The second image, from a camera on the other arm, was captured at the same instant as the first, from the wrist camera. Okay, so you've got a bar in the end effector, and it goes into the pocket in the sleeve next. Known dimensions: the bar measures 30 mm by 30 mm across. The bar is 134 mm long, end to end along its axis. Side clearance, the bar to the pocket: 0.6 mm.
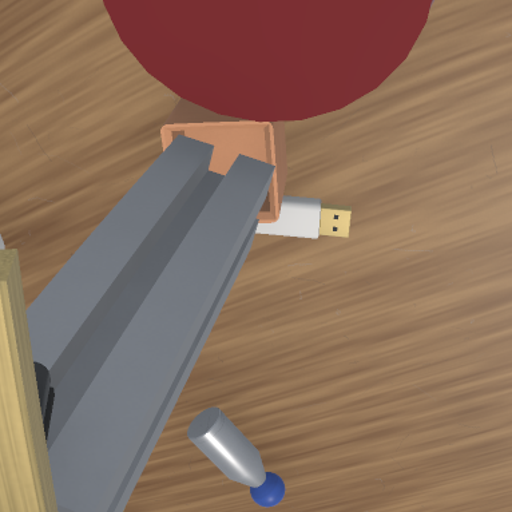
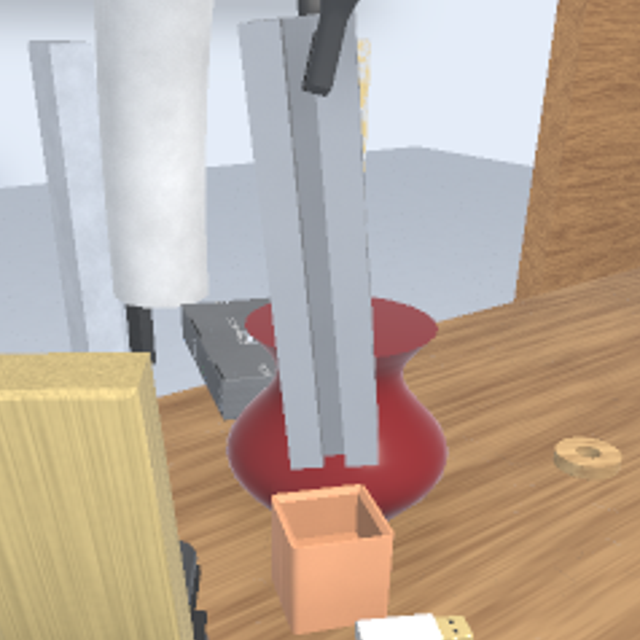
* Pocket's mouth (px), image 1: [220, 174]
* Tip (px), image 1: [215, 192]
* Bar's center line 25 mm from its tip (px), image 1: [191, 230]
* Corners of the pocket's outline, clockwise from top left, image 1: [170, 133], [263, 129], [269, 214], [181, 215]
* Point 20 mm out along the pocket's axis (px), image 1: [211, 199]
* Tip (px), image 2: [336, 446]
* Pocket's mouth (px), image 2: [330, 514]
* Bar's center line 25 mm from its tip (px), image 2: [330, 381]
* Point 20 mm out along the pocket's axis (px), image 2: [331, 467]
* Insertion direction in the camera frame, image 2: [-0.02, 0.86, 0.50]
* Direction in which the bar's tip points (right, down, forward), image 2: [0.09, 0.85, 0.51]
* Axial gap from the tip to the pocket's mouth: 25.7 mm
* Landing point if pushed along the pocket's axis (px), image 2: [334, 506]
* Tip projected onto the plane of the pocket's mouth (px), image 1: [228, 160]
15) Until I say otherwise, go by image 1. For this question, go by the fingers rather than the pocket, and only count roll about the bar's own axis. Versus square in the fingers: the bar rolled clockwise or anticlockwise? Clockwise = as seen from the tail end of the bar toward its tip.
Clockwise
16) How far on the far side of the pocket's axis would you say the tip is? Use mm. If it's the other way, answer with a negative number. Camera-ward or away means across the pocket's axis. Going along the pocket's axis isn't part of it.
-5.7
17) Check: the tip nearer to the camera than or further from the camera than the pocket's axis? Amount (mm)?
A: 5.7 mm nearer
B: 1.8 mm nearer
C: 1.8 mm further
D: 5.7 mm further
A
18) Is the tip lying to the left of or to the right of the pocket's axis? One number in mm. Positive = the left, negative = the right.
-0.6
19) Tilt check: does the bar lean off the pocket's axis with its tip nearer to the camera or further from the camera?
Nearer
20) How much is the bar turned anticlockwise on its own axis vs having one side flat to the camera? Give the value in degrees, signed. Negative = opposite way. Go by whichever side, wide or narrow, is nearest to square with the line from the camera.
16.2
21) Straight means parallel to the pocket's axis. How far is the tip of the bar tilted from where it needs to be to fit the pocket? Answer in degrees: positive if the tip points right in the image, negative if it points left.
+5.9°
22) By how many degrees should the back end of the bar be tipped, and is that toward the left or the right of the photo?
5.9°, toward the right.
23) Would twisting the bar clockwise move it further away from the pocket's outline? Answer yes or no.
Yes
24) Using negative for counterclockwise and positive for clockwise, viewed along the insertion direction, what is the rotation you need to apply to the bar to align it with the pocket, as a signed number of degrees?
-18.8°
